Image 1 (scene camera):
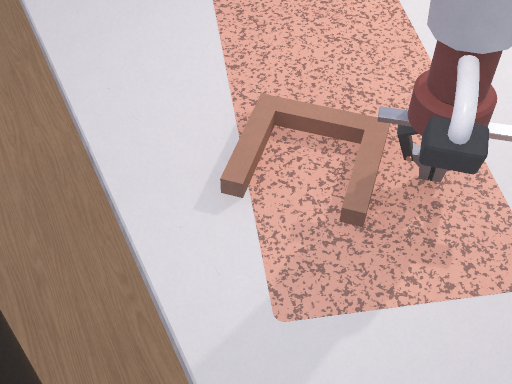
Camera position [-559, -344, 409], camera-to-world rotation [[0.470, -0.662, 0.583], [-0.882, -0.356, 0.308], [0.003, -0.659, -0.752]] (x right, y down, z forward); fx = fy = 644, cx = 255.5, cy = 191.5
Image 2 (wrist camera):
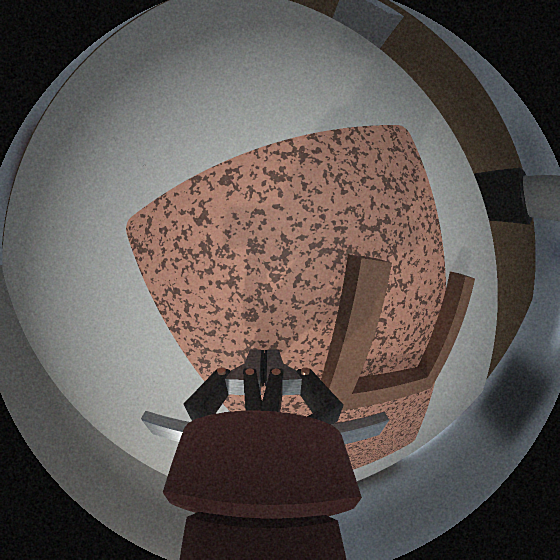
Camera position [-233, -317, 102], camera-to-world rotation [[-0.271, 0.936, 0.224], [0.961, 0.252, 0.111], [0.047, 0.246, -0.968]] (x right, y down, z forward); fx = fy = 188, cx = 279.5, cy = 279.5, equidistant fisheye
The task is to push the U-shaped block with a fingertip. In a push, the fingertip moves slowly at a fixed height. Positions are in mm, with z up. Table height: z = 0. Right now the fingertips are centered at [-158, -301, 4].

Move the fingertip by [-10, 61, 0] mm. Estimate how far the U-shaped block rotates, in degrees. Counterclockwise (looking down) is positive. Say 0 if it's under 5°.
0
